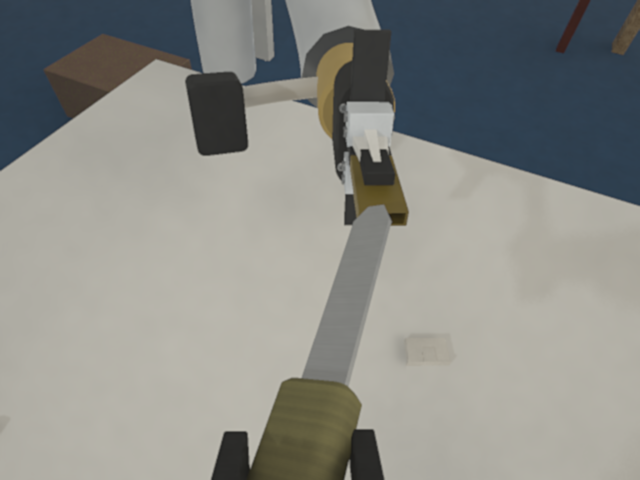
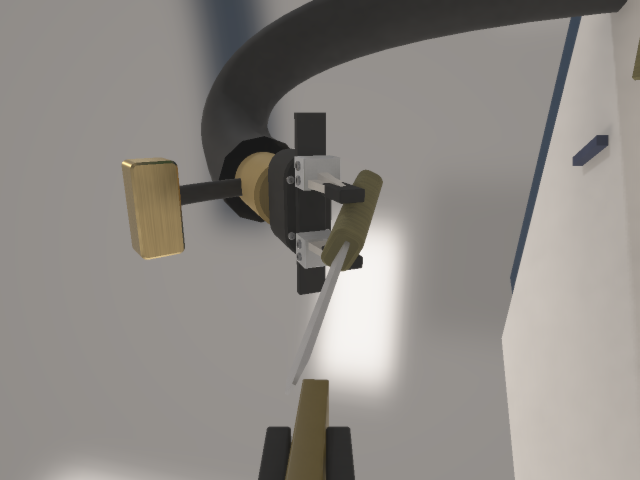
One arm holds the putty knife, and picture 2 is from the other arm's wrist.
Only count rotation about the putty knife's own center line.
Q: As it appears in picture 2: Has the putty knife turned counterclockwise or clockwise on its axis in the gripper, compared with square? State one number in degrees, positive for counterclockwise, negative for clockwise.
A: -29

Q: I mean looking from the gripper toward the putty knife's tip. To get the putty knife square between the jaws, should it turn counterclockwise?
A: no
